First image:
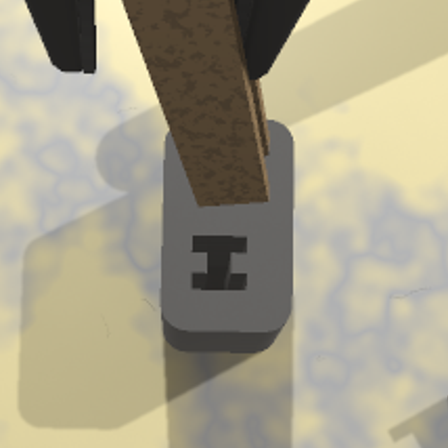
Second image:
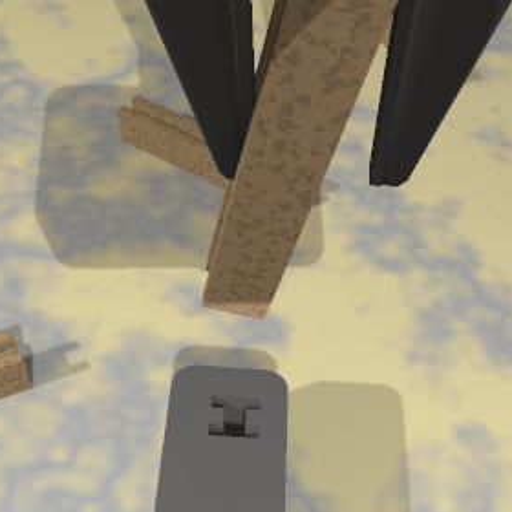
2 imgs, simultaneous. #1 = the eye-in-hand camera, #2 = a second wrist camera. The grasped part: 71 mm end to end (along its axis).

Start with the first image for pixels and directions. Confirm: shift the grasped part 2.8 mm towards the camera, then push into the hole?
No. Swing the grasped part's tail end 13° right and 6° towards the camera, pivoting on its tip. Then make that move, and guide it straight in.

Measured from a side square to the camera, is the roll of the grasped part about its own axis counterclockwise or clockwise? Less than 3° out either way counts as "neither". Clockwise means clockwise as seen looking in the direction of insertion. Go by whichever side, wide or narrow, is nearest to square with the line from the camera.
Clockwise
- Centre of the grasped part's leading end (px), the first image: (234, 172)
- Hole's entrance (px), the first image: (219, 262)
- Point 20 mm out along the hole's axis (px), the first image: (224, 234)
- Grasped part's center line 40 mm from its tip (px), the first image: (191, 10)
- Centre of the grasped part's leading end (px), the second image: (235, 288)
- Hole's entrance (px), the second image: (234, 416)
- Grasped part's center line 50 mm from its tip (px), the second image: (313, 56)
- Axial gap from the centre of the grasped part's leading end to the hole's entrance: 44.8 mm
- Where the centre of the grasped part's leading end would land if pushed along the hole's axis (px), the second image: (233, 425)
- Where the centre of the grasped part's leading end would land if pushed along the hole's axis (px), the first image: (220, 250)

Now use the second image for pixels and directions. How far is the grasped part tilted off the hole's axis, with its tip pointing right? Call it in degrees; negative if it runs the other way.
-11

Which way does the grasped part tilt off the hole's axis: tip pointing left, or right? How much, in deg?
Left, 11°
